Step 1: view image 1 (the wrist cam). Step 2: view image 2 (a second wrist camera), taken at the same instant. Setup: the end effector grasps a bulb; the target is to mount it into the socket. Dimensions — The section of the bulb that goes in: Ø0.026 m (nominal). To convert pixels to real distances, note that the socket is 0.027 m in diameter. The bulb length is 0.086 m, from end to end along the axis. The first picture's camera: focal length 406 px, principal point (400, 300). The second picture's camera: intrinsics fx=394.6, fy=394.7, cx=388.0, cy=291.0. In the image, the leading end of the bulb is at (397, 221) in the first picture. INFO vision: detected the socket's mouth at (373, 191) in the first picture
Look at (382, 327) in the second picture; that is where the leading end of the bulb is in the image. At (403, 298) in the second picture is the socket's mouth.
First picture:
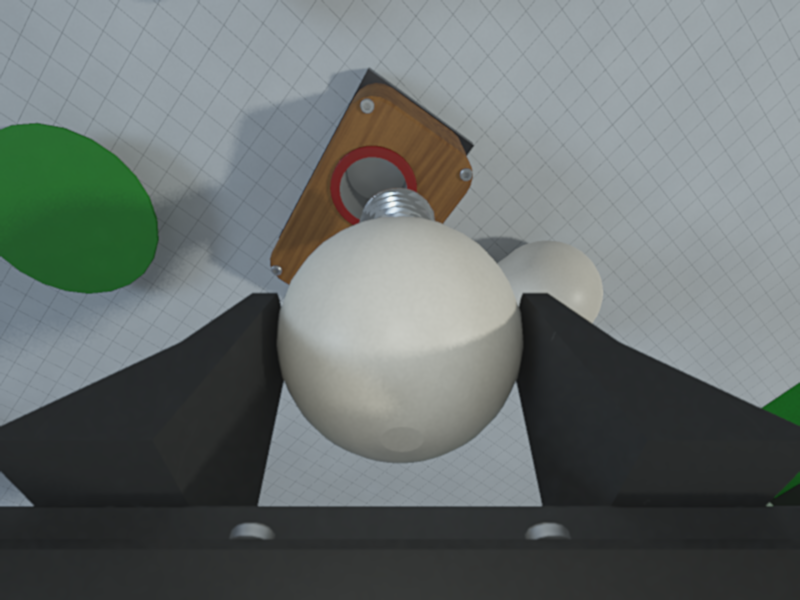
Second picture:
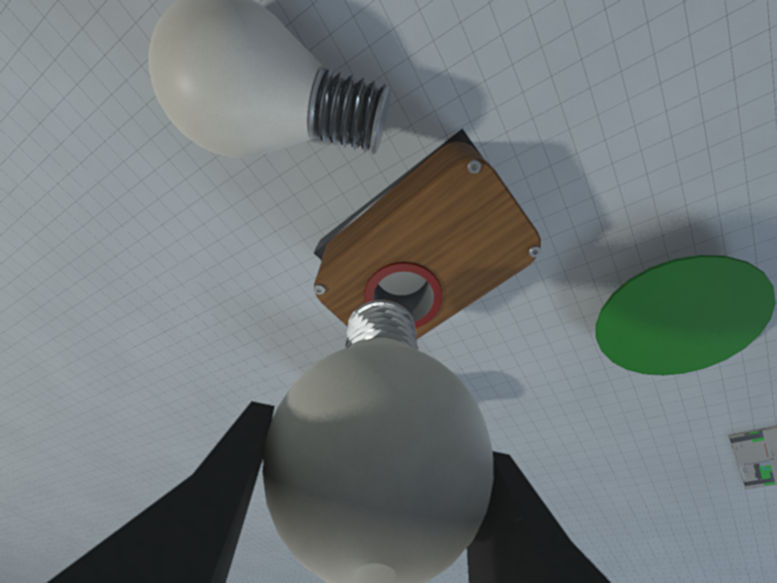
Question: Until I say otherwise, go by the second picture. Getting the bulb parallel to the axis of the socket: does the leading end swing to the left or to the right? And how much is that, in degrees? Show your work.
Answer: Leading end at (382, 327)
50 mm back along its center line: (379, 428)
If it were straight, that would be at (379, 435)
The difference has a component of 0.2 px to the right
At about 3.71 px/mm, that's 0.2 / 3.71 = 0.1 mm
Its tail end leans asin(0.1 / 50) = 0° that way
So: 0°
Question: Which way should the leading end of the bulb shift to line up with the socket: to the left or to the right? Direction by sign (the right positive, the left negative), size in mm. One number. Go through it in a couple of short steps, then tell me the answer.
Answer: Leading end at (382, 327), socket at (403, 298)
Gap along the axis ≈ 27.0 mm
Pushed straight in, it lands at (382, 291)
Its miss has a component of 20.3 px to the left
Scale that way ≈ 2.26 px/mm
Offset = 20.3 / 2.26 = 9.0 mm
So: 9.0
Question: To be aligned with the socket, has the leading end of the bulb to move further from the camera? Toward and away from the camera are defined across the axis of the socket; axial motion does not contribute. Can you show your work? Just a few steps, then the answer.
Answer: The second picture: leading end at (382, 327), socket at (403, 298)
The first picture: leading end at (397, 221), socket at (373, 191)
Let g be the gap along the axis, d the offset away from the second picture's camera, and s the offset to the right in the second picture
s ≈ -9.0 mm
In the second picture it looks 10.5 mm out along the axis: 0.52 g + 0.85 d + 0.04 s = 10.5
In the first picture it looks 8.5 mm out along the axis: 0.35 g - 0.83 d + 0.45 s = 8.5
Solving: g = 27.0 mm, d = -3.7 mm
So: Yes
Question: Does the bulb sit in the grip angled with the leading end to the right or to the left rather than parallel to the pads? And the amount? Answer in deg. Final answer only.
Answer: 1° right
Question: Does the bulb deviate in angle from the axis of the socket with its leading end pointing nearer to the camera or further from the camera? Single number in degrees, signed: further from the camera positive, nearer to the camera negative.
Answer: 3
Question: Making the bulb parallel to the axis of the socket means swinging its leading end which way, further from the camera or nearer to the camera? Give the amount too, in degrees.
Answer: 3° nearer
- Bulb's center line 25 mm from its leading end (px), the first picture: (398, 259)
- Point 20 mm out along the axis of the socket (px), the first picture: (370, 211)
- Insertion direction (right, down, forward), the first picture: [0.00, -0.57, 0.82]
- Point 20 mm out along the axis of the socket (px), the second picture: (404, 324)
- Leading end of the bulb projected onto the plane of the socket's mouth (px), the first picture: (397, 193)
